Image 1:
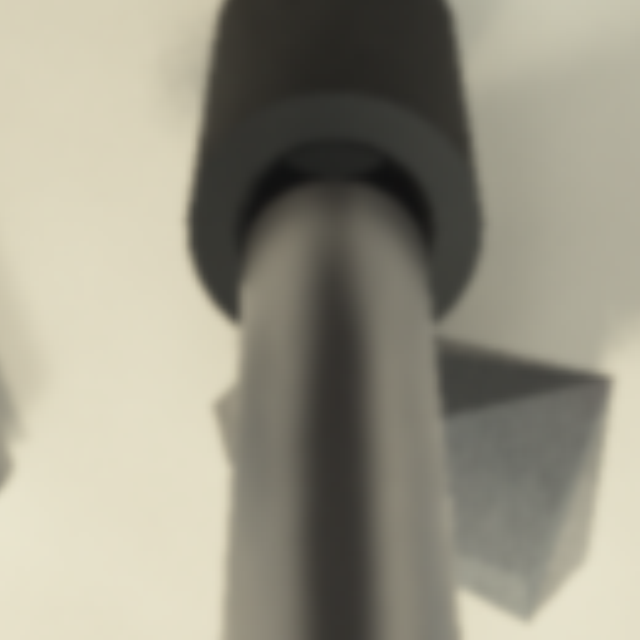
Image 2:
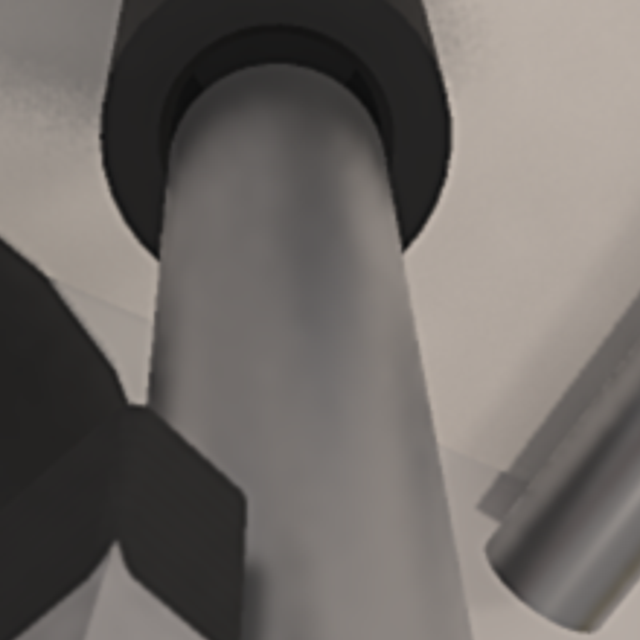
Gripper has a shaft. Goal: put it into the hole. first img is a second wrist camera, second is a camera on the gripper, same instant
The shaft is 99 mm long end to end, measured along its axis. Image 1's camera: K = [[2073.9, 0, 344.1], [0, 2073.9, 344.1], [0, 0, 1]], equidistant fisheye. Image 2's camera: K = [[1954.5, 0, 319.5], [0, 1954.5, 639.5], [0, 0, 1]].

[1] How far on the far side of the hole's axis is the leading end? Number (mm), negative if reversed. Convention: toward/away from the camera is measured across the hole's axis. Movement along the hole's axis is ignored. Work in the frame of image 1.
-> 0
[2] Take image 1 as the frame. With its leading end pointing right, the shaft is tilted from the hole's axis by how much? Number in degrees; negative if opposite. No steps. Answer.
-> -1
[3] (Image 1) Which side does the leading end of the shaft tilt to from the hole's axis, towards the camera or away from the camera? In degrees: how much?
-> 1 degree towards
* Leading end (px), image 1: (334, 262)
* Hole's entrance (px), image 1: (334, 231)
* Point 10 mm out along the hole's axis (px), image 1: (334, 271)
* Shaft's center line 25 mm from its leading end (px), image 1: (336, 378)
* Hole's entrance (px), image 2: (276, 143)
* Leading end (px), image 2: (277, 172)
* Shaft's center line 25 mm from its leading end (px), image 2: (281, 274)
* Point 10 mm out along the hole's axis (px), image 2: (277, 179)
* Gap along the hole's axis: 8 mm
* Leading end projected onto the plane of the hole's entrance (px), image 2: (276, 143)
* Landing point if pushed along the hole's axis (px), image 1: (334, 230)
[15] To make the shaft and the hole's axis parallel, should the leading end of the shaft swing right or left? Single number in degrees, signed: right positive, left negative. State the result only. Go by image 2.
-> 0
